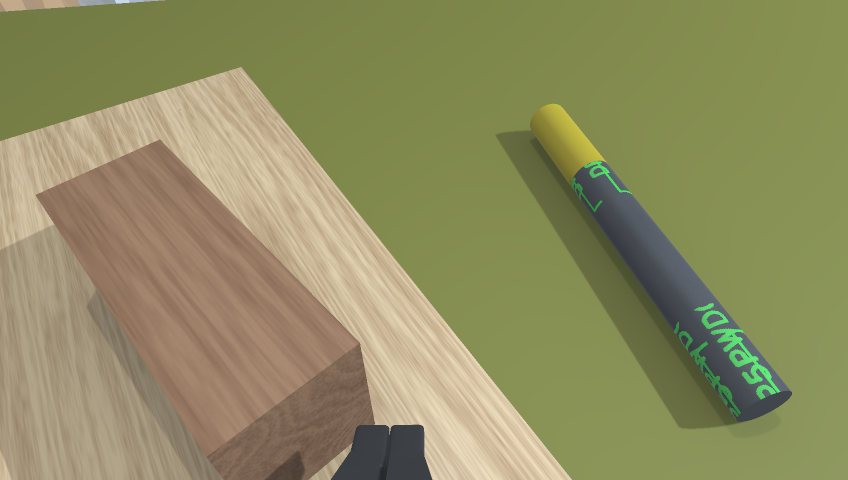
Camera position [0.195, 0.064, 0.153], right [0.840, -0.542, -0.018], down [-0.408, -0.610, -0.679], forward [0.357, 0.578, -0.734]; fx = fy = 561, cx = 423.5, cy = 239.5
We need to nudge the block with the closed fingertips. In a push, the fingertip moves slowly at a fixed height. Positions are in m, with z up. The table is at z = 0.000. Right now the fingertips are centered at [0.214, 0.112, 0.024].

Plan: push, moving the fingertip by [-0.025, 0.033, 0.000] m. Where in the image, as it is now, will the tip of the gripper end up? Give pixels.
[236, 404]

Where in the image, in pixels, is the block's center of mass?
[202, 307]

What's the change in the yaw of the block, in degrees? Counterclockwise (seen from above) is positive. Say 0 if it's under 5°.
-12
